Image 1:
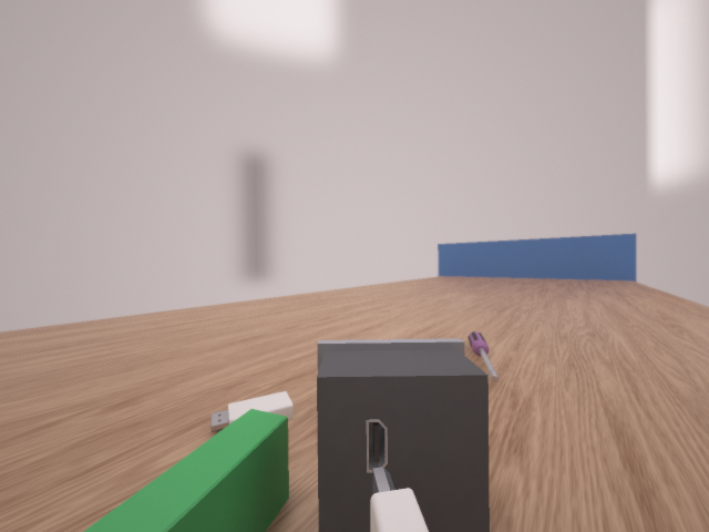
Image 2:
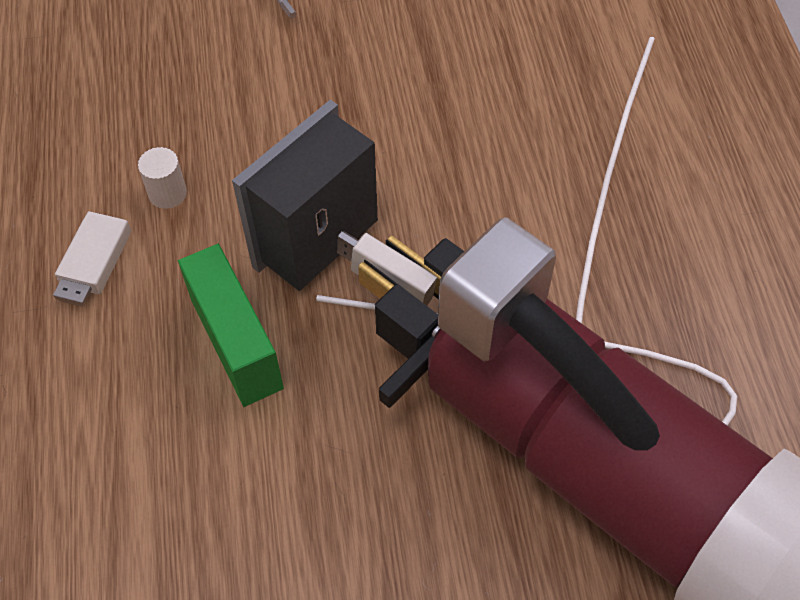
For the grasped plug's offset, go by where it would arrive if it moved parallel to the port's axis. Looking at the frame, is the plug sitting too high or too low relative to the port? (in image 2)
Too low
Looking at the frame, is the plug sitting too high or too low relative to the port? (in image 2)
Too low
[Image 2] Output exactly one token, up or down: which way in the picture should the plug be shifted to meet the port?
up
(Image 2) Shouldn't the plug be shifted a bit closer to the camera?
Yes
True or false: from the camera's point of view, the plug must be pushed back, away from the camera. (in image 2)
False
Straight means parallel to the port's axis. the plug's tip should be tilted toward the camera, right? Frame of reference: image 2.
no
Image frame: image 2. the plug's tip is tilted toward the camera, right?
yes
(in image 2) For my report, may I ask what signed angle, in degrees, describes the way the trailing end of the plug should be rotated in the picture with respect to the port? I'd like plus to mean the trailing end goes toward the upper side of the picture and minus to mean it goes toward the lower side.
-5°
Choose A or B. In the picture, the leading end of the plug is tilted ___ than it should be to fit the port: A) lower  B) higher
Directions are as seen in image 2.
A
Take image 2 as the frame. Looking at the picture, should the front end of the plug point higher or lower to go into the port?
higher
